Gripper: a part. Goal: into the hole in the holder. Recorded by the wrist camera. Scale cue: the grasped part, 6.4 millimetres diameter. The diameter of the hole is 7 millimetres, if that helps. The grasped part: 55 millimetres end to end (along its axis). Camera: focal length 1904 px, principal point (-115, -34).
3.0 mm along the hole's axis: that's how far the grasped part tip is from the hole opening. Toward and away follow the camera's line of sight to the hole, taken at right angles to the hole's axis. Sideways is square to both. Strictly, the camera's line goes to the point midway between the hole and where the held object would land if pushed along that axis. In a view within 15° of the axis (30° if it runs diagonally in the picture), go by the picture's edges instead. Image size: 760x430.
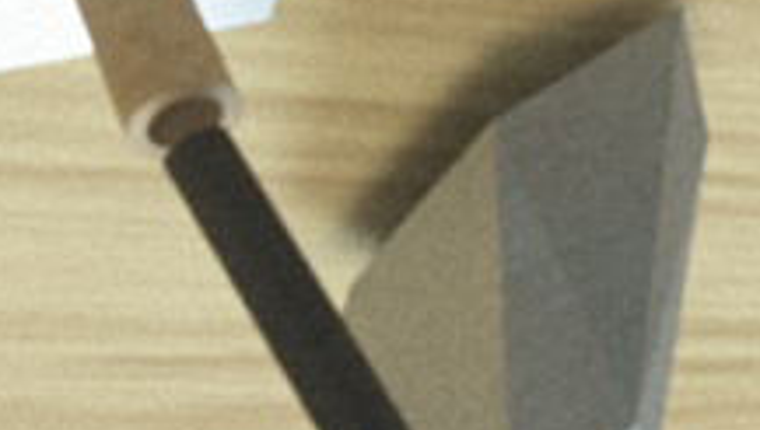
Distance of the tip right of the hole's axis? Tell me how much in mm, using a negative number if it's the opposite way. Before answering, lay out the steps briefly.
Tip at (195, 147), hole at (184, 122)
Gap along the axis ≈ 3.0 mm
Pushed straight in, it lands at (184, 121)
Its miss has a component of 0.2 px left
Scale that way ≈ 11.79 px/mm
Offset = 0.2 / 11.79 = 0.0 mm
Answer: 0.0
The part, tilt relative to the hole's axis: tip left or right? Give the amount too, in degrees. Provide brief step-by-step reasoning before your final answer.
Tip at (195, 147)
20 mm back along its center line: (317, 353)
If it were straight, that would be at (279, 346)
The difference has a component of 32.8 px right
At about 12.91 px/mm, that's 32.8 / 12.91 = 2.5 mm
Its back end leans asin(2.5 / 20) = 7° that way, so its tip points left
Answer: Left, 7°
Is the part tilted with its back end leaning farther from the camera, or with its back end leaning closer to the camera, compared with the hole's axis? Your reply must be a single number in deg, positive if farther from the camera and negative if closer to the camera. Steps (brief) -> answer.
If it were straight, the part would be seen about 56° from end-on
It's seen about 69° from end-on
Its back end leans 69 - 56 = 13° farther from the camera, so its tip points closer to the camera
Answer: 13
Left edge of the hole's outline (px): (146, 138)
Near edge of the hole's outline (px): (175, 100)
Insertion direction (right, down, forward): [-0.22, -0.71, 0.67]
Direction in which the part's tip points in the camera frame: [-0.40, -0.76, 0.51]
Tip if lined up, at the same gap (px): (196, 149)
